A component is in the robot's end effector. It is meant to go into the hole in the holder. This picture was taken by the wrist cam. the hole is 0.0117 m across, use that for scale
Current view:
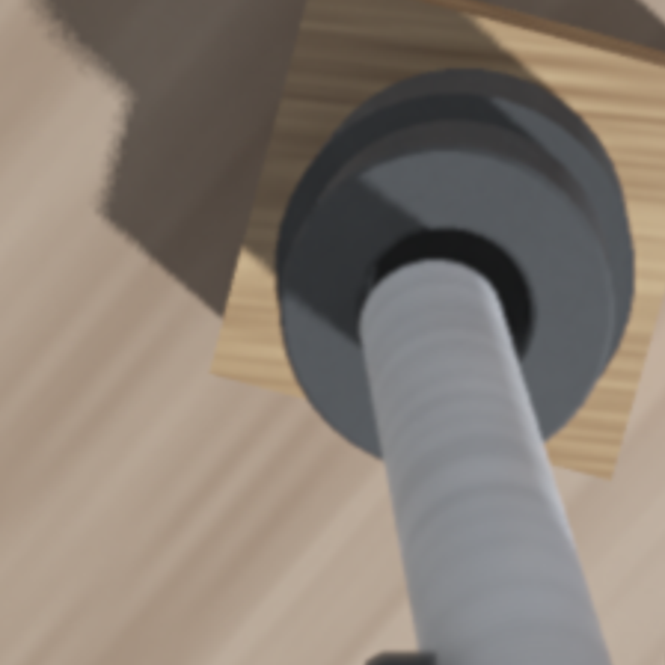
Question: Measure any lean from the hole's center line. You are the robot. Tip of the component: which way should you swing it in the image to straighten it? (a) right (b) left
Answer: a
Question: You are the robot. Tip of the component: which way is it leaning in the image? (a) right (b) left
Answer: b
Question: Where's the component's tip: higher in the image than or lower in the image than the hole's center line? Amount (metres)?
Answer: Lower, 0.0004 m
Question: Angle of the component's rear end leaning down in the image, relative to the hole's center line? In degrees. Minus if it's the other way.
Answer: 16
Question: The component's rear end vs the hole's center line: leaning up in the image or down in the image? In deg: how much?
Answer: Down, 16°
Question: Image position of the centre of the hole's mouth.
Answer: [446, 312]
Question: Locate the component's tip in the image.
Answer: [430, 323]
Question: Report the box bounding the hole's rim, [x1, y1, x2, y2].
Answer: [361, 228, 531, 395]
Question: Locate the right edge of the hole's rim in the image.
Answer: [531, 312]
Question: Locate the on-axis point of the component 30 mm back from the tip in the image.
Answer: [500, 603]
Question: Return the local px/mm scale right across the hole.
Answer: 14.7
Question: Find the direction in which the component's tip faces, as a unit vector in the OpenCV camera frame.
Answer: [-0.18, -0.37, 0.91]
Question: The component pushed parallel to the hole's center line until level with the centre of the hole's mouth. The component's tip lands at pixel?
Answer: [432, 317]
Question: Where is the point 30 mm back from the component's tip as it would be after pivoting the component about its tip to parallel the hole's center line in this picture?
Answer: [395, 463]
